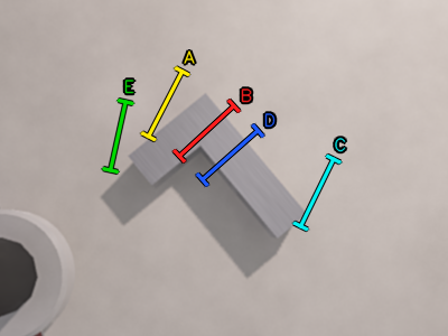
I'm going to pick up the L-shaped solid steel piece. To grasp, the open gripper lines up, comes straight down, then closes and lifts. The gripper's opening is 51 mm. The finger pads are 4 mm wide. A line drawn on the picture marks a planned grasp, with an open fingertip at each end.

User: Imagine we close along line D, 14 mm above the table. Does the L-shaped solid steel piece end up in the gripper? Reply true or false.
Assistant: true
